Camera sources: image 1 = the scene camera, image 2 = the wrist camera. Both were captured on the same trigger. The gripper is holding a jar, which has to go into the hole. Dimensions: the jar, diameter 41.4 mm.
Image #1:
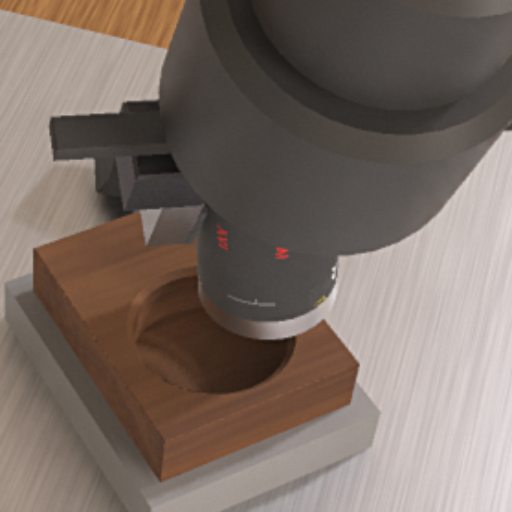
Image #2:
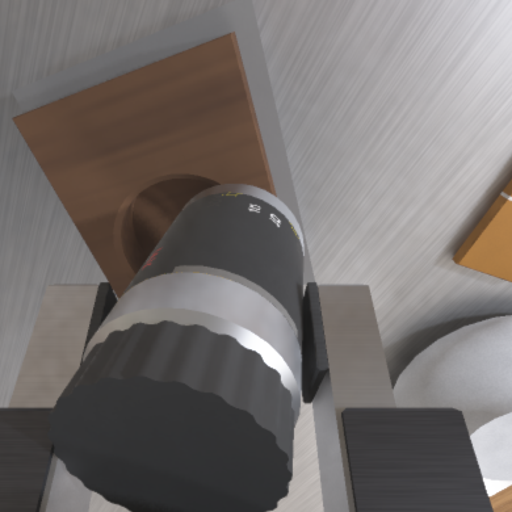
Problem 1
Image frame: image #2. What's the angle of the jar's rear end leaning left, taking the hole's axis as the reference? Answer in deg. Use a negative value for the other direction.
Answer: 6
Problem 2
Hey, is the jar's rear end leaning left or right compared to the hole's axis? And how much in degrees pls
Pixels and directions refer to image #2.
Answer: left, 6 degrees
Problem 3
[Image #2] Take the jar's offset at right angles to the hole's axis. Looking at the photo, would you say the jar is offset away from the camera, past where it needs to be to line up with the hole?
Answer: No
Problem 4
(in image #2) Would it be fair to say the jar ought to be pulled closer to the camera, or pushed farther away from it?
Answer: pushed
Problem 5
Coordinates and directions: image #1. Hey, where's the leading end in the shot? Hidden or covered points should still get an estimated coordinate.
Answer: [267, 290]
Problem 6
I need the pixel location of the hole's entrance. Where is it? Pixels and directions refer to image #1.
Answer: [211, 328]
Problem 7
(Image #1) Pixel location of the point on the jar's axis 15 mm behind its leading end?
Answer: [267, 257]
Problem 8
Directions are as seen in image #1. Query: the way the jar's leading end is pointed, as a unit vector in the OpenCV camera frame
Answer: [0.07, 0.66, 0.75]
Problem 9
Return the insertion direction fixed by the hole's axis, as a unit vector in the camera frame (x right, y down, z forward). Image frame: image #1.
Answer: [-0.04, 0.67, 0.74]
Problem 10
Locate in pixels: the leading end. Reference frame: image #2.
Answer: [238, 246]
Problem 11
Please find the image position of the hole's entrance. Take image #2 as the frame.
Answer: [187, 249]
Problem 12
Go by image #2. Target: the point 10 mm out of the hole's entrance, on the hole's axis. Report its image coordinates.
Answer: [183, 263]
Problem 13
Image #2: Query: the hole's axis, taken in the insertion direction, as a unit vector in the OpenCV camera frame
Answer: [0.04, -0.60, 0.80]
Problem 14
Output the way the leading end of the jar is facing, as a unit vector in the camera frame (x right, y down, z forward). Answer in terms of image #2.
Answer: [0.15, -0.59, 0.80]
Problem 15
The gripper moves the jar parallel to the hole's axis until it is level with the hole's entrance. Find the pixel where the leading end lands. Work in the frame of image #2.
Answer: [238, 235]
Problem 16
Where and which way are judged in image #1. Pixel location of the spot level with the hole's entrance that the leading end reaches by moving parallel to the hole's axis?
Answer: [264, 308]
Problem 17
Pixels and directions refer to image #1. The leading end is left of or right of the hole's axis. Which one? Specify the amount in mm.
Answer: right, 15 mm
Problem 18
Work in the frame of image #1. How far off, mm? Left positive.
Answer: -15 mm
